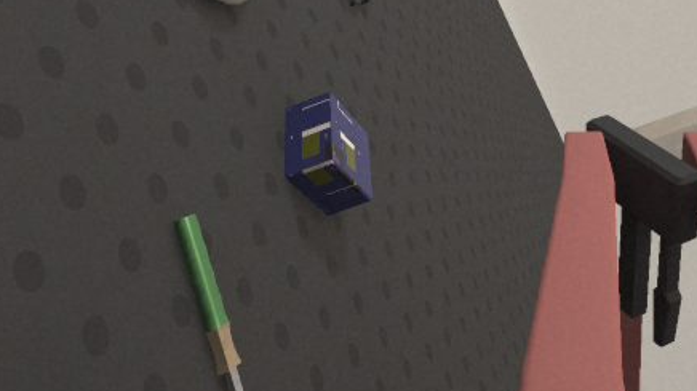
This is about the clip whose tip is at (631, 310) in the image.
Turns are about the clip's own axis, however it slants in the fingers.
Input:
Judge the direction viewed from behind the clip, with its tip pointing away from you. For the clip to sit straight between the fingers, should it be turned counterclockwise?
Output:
no

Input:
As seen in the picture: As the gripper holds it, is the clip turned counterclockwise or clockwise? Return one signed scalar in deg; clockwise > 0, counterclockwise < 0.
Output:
-30.7

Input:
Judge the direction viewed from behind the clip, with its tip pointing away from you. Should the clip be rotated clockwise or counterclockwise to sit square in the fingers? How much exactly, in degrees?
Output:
clockwise, 30.7°

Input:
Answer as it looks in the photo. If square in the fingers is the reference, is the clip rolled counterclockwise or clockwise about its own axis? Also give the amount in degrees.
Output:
counterclockwise, 30.7°
